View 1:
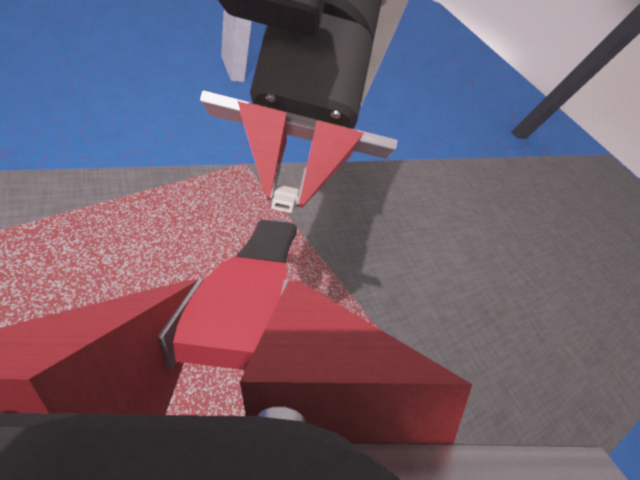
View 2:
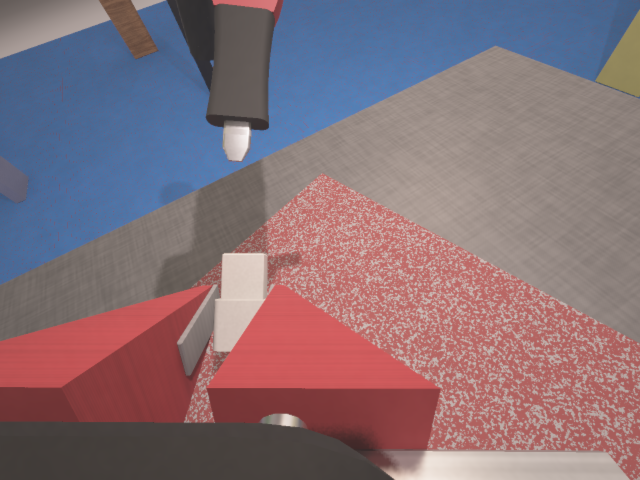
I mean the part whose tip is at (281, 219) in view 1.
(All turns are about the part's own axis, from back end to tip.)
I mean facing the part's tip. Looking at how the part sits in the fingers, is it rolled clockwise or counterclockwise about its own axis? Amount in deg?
7° counterclockwise
